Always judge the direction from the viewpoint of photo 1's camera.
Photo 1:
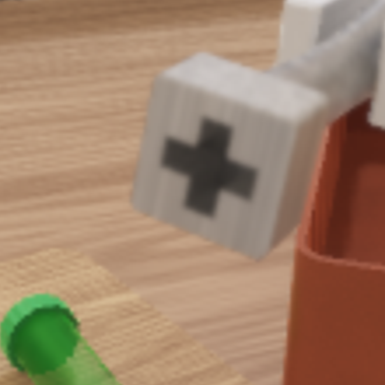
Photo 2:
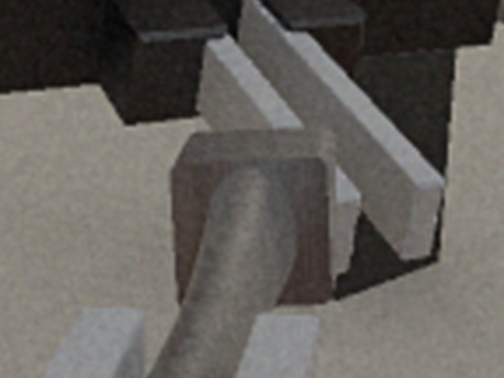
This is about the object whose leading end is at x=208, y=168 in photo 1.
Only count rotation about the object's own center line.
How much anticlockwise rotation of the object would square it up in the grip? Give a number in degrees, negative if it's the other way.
5
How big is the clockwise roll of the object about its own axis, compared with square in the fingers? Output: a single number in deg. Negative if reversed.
5
